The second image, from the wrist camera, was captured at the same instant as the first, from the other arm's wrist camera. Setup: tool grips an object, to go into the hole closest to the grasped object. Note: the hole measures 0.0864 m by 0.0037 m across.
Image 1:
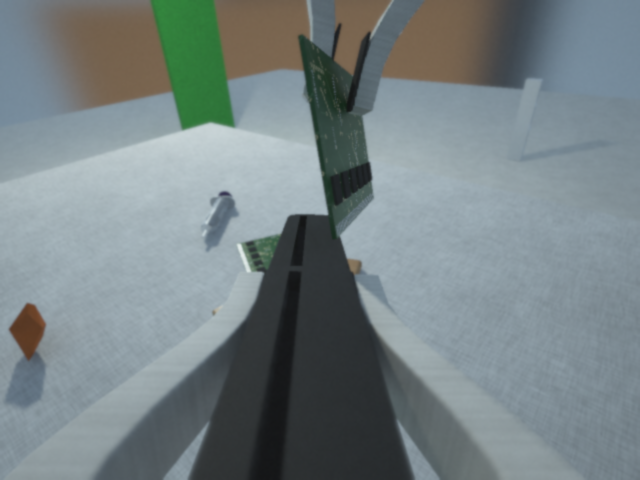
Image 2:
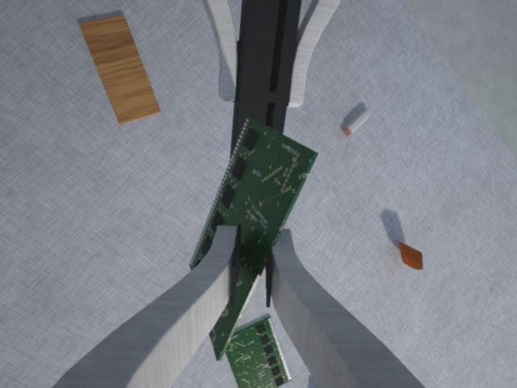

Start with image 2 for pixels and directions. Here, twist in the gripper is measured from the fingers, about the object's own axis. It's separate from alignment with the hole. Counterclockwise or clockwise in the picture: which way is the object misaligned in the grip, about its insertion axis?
clockwise
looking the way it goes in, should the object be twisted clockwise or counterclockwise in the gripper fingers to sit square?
counterclockwise
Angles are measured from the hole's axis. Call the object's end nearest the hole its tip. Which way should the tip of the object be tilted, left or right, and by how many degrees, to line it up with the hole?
Right, 10 degrees
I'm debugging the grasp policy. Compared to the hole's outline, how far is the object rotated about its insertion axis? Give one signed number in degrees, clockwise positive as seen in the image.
17°
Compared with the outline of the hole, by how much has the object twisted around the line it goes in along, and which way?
Clockwise, 17°.
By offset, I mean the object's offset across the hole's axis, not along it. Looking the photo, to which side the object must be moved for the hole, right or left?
Right
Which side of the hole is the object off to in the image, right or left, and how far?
Left, 23.6 mm
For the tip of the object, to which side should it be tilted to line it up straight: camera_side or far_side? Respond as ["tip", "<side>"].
["tip", "far_side"]
